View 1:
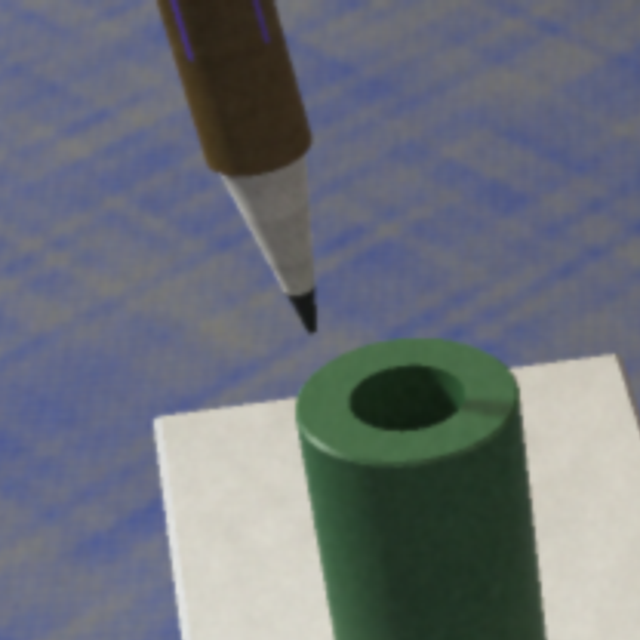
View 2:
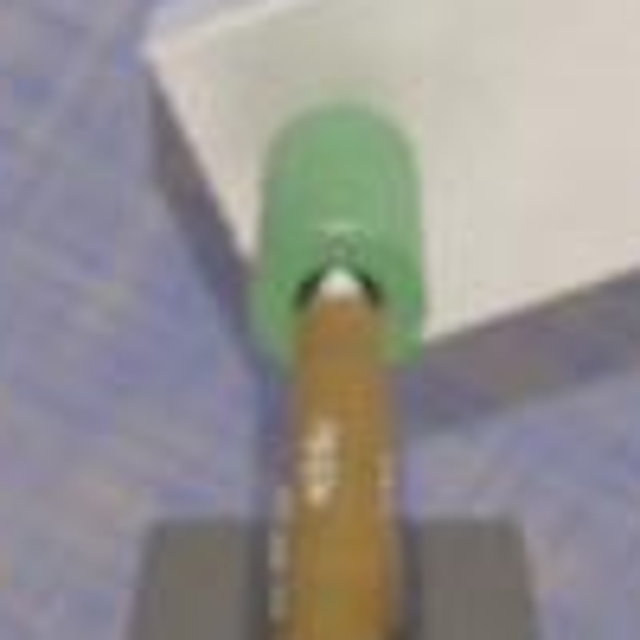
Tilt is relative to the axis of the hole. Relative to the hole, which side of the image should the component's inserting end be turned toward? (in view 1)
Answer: Left
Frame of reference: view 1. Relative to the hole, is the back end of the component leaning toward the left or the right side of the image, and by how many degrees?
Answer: Toward the left side, 6 degrees
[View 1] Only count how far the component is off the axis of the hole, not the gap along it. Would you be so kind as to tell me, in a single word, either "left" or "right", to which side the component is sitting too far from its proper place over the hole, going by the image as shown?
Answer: left
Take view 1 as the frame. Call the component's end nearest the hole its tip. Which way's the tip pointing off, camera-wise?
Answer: Toward the camera.
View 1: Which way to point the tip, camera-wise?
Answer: Away from the camera.
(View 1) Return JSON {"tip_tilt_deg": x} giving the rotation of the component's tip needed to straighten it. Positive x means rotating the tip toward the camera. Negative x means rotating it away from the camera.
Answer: {"tip_tilt_deg": -2}
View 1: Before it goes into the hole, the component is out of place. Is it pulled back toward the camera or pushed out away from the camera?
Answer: Pushed out
